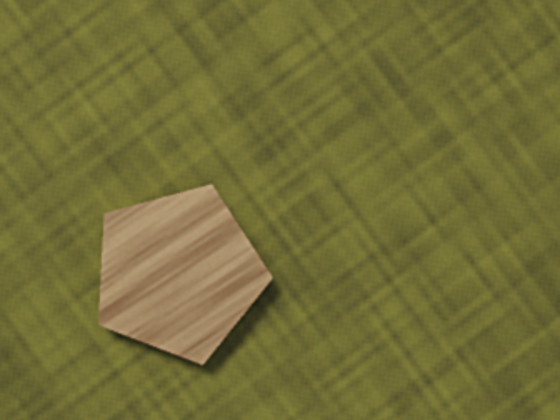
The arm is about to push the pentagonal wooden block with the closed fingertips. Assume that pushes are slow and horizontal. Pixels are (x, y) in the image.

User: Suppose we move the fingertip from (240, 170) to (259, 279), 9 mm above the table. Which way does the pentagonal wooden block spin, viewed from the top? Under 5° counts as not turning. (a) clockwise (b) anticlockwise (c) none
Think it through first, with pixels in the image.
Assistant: In the image, it goes mostly down.
The center of mass is at (178, 273).
The push's line passes right of the center of mass.
Pushing down, right of the center of mass, turns it clockwise.
Answer: a
